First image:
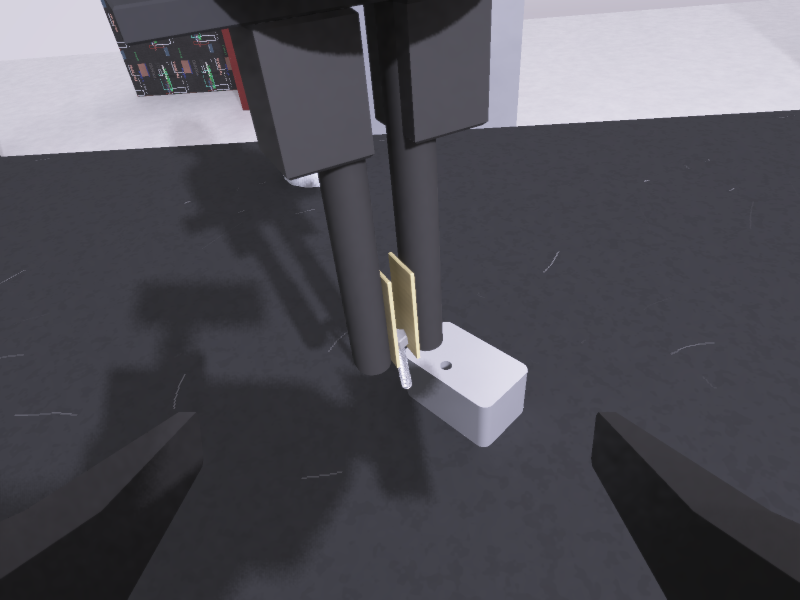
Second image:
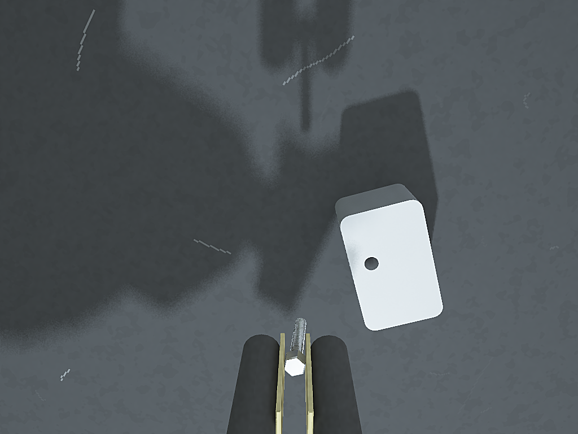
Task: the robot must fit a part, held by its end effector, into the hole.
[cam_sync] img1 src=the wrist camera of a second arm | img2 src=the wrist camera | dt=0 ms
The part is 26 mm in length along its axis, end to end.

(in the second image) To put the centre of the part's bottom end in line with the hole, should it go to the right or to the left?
right
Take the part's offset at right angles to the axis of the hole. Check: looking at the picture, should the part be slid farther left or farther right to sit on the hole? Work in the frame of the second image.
Farther right
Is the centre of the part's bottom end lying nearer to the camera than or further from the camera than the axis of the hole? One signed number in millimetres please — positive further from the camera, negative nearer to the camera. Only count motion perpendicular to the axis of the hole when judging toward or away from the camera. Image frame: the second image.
9.6
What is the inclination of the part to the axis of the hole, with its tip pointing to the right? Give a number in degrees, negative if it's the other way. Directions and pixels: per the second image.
4
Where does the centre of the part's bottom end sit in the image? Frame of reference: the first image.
[406, 384]
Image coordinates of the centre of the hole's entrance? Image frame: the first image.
[446, 365]
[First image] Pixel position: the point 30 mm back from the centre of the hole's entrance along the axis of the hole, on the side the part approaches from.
[444, 312]
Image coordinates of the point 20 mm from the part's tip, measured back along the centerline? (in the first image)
[399, 347]
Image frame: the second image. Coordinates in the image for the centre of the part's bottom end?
[300, 322]
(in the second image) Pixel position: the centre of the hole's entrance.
[371, 263]
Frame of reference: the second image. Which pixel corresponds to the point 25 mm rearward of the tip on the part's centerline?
[294, 364]
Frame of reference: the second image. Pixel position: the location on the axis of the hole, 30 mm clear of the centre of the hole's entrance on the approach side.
[385, 300]
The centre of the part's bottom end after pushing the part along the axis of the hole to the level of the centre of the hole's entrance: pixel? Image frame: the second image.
[300, 299]
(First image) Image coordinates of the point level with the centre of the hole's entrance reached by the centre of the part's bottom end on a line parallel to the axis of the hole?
[410, 415]
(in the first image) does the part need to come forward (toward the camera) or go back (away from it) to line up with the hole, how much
back, 25.8 mm
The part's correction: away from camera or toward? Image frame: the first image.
Away from the camera.
